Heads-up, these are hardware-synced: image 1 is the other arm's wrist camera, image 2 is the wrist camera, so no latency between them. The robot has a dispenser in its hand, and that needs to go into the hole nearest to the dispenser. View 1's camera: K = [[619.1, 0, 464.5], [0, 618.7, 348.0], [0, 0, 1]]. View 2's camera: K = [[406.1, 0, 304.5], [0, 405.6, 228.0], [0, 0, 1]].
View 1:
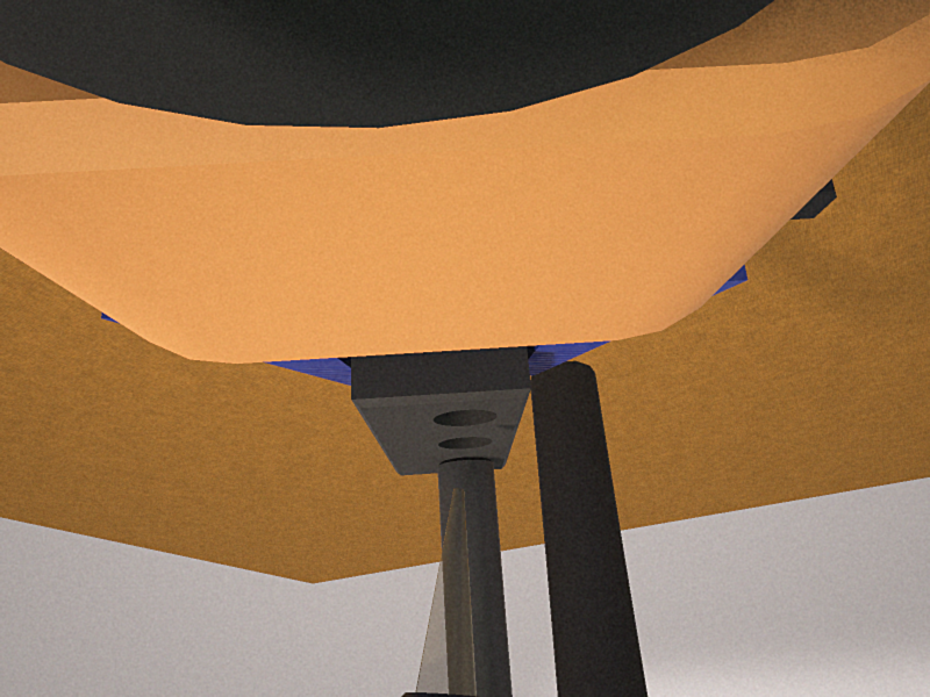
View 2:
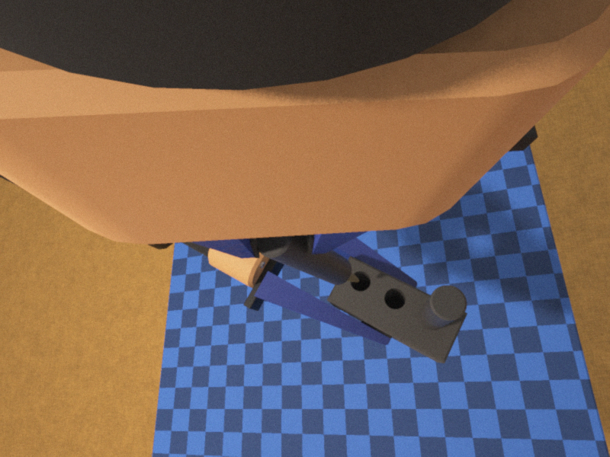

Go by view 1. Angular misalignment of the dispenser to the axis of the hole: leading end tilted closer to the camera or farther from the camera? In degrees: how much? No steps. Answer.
Farther, 11°
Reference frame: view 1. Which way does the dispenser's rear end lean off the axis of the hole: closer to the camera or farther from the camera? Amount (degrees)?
Closer, 11°
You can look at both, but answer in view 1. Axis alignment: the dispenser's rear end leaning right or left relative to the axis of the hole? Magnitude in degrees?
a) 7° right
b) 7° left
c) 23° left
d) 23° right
b
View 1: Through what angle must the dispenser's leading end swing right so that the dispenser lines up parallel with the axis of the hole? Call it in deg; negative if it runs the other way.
-7
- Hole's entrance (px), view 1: (465, 418)
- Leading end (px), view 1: (458, 489)
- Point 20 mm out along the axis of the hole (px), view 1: (471, 515)
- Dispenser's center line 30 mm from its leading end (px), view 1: (448, 653)
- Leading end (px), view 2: (357, 280)
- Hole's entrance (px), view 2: (360, 281)
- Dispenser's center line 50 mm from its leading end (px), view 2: (329, 266)
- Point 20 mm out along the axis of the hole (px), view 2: (358, 275)
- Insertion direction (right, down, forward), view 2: [0.19, 0.29, 0.94]
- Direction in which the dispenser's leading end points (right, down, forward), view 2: [0.41, 0.26, 0.88]
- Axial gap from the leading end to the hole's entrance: 14.7 mm
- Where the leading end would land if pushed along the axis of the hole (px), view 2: (359, 284)
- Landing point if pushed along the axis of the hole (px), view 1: (454, 419)
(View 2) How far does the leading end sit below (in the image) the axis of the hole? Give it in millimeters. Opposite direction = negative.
2.1
